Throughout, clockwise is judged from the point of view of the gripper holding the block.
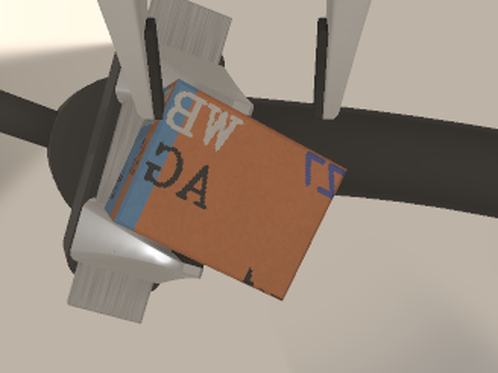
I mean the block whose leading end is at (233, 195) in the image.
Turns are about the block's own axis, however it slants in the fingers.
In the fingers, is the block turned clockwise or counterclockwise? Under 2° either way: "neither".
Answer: counterclockwise

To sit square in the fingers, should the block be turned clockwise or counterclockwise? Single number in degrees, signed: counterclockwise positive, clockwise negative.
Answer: -9
